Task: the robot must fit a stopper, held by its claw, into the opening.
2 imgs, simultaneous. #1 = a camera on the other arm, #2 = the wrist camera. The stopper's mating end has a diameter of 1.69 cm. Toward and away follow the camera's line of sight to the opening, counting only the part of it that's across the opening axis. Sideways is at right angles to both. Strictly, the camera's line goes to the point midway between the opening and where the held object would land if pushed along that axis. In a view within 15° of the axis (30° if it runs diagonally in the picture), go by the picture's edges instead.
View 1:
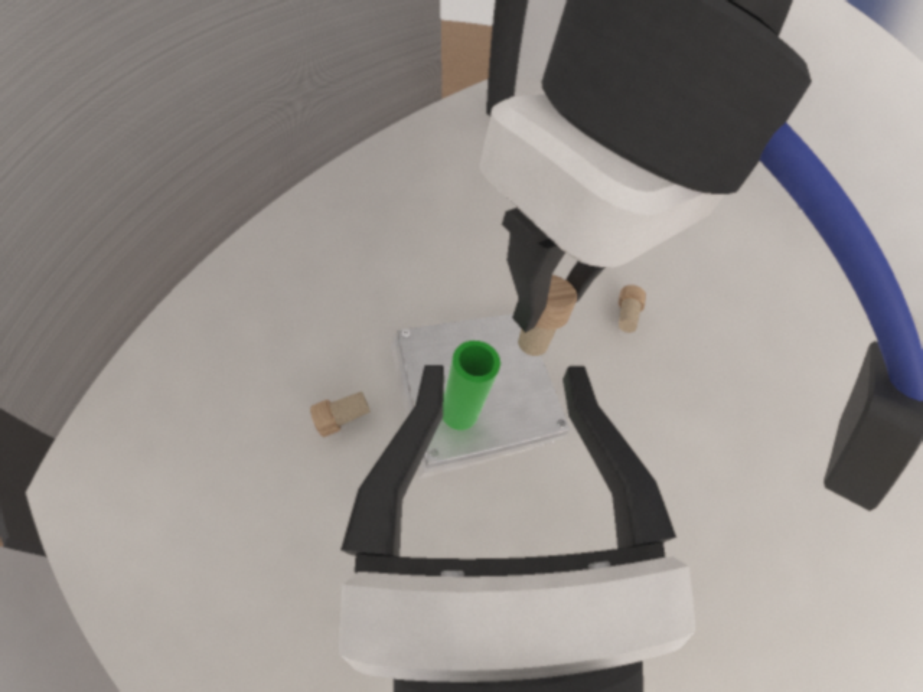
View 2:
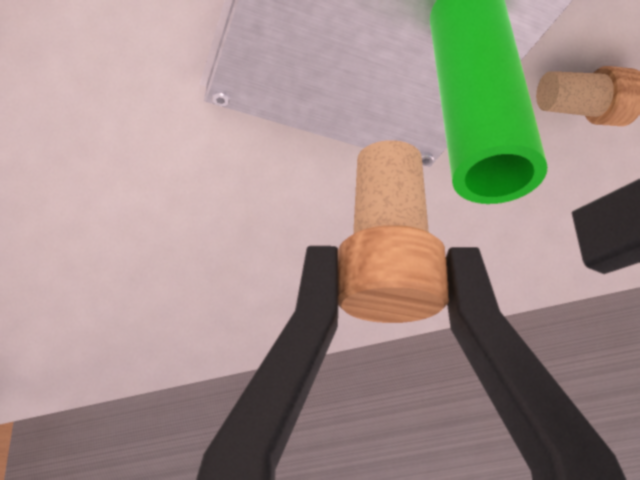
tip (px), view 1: (532, 343)
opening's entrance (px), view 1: (476, 360)
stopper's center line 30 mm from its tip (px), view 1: (547, 302)
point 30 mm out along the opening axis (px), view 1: (488, 324)
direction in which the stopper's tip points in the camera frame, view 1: [-0.09, 0.60, 0.80]
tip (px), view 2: (389, 159)
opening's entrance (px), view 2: (499, 176)
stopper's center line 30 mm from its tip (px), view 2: (391, 273)
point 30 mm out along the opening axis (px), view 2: (519, 278)
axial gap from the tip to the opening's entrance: 2 mm
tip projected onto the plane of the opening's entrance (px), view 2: (388, 152)
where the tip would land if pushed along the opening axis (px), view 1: (531, 346)
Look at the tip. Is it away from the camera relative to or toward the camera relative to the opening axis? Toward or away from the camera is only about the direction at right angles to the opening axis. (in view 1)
away
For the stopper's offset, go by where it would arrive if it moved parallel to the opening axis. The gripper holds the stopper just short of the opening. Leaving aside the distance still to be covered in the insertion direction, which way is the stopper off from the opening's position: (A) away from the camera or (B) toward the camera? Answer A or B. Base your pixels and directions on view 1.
A
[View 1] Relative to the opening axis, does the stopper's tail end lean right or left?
left
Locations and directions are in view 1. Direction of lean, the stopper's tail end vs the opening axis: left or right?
left
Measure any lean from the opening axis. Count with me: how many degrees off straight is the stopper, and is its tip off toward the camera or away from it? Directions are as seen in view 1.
4 degrees, toward the camera.
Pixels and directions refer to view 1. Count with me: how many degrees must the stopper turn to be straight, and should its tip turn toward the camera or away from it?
4 degrees, away from the camera.
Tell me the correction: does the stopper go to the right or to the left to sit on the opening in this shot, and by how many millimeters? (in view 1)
To the left, 22 millimeters
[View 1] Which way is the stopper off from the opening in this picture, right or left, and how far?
Right, 22 mm
